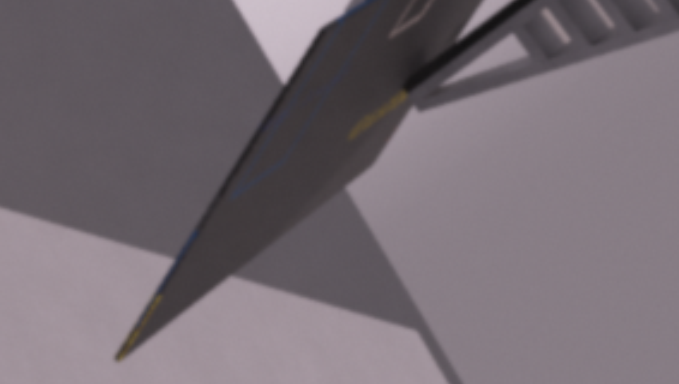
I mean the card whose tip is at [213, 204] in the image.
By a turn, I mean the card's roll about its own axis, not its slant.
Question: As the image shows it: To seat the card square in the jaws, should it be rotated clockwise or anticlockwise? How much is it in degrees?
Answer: clockwise, 18 deg

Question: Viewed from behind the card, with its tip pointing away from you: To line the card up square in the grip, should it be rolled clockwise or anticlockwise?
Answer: anticlockwise
